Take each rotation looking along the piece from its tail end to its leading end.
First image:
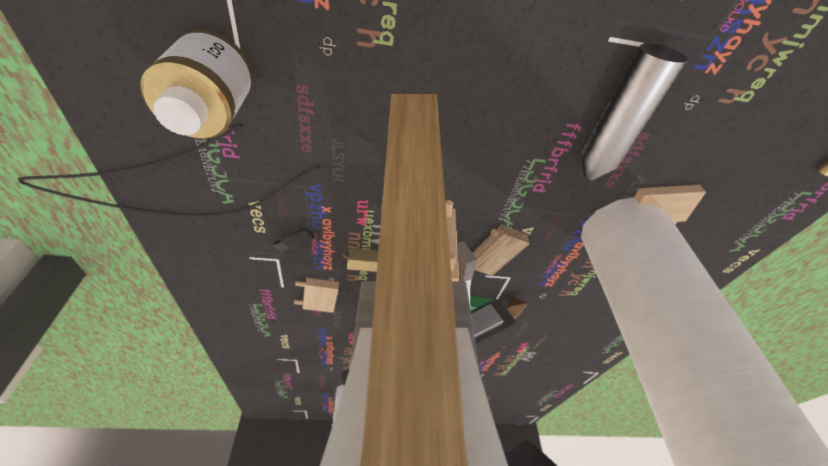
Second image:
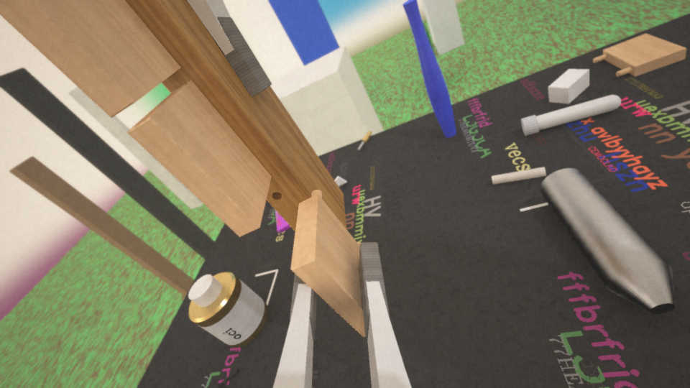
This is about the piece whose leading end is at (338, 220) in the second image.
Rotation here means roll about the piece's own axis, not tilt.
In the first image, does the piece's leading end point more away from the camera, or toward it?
toward
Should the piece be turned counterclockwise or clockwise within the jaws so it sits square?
clockwise
